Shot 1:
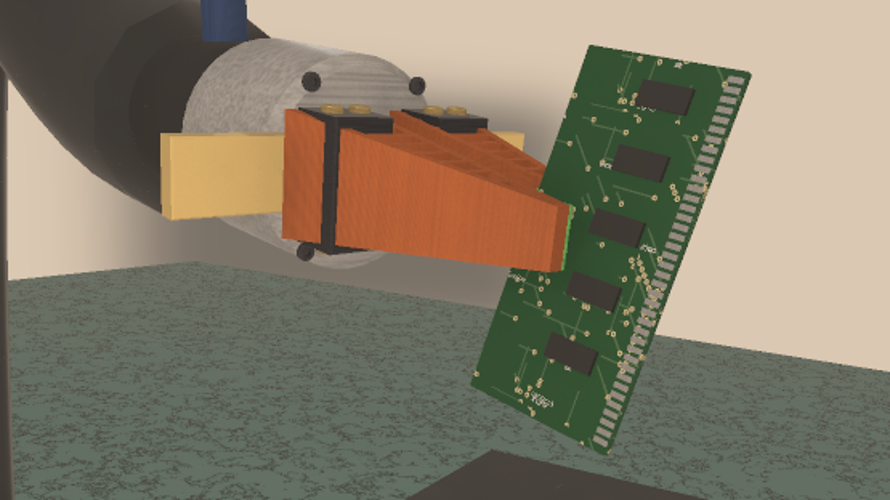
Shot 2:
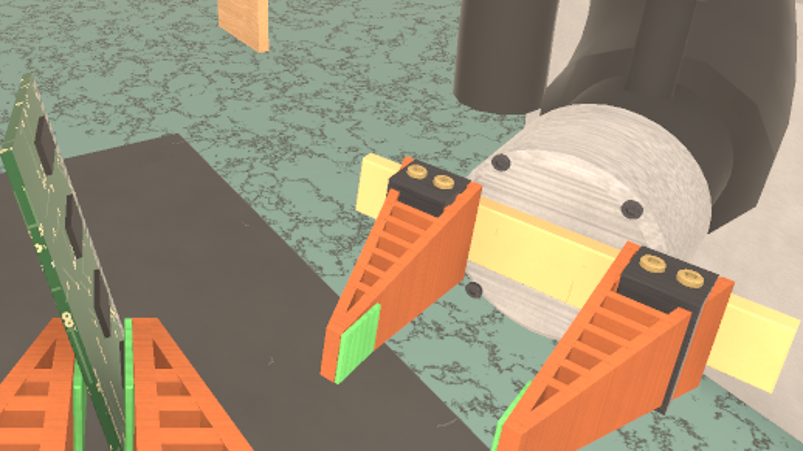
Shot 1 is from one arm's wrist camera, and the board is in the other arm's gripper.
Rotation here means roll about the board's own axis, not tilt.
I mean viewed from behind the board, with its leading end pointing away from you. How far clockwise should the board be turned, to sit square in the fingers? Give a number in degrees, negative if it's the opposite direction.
17.7

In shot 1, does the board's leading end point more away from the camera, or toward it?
toward
